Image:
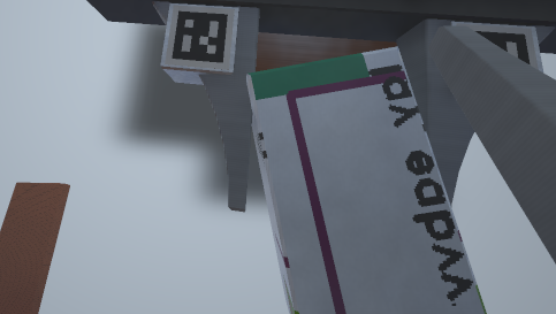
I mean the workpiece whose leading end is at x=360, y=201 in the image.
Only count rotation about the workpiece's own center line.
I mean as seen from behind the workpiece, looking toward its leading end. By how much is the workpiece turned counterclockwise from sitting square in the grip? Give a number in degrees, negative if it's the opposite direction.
-15
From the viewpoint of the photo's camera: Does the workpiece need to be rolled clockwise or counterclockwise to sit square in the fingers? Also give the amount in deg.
Clockwise, 15 deg
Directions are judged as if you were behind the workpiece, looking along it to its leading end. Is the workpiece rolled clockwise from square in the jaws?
Yes
